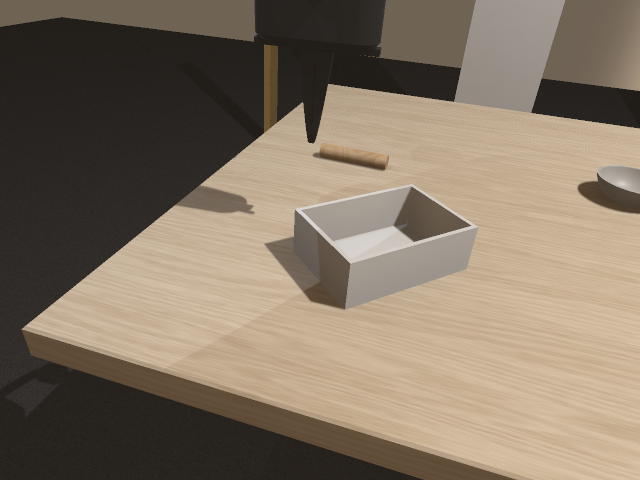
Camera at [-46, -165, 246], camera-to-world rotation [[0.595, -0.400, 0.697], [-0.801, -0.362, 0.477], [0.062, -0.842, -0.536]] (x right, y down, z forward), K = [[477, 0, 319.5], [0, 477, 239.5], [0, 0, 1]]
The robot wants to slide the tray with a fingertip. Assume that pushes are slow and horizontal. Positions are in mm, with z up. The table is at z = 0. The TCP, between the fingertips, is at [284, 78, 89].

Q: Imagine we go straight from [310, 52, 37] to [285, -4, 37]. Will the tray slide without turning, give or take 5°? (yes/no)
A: yes
